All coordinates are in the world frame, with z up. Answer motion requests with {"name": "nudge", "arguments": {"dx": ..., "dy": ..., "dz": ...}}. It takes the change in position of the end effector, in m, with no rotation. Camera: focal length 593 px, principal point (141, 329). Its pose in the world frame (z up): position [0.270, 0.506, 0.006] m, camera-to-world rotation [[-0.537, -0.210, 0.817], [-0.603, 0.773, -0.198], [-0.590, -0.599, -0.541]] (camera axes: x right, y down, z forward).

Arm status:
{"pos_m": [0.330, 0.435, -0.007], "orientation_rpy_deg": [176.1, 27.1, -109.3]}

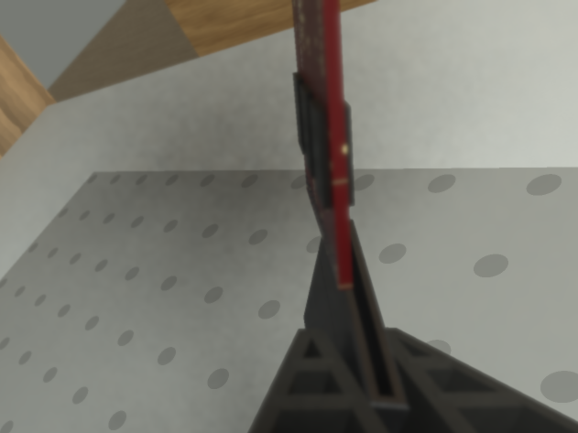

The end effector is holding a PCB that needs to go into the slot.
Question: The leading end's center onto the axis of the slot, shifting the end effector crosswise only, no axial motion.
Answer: {"name": "nudge", "arguments": {"dx": -0.009, "dy": 0.002, "dz": -0.003}}
